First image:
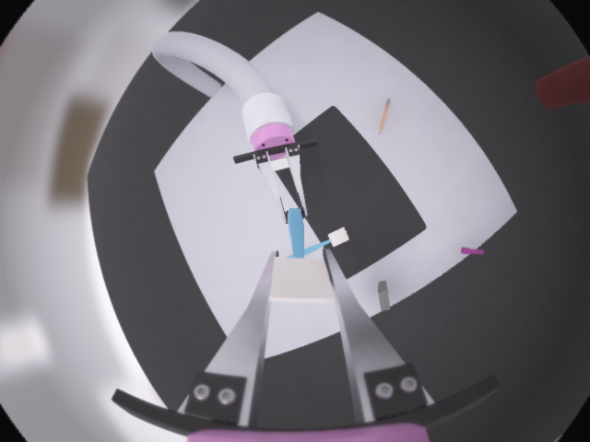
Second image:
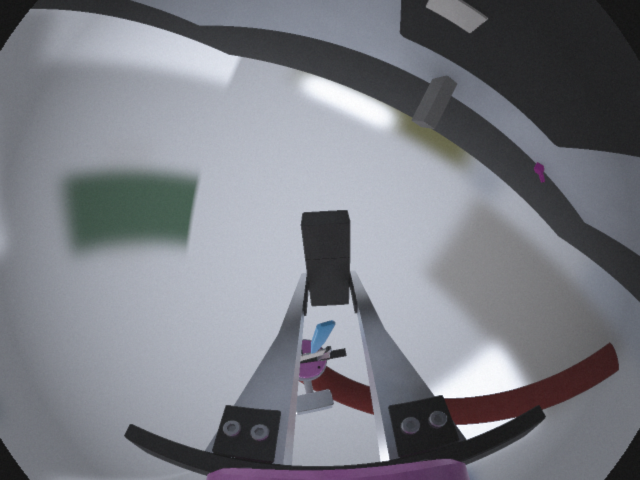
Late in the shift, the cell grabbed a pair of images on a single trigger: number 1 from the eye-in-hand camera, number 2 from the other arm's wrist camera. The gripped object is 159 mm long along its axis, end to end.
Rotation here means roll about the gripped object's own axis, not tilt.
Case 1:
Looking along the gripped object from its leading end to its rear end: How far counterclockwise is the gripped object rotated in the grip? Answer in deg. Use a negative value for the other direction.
+7
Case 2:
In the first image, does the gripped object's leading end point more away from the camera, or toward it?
away
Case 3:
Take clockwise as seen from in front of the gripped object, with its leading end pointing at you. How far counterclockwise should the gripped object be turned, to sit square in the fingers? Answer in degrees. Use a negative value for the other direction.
-7
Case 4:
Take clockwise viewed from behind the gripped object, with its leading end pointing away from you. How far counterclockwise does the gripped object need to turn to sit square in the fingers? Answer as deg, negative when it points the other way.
+7
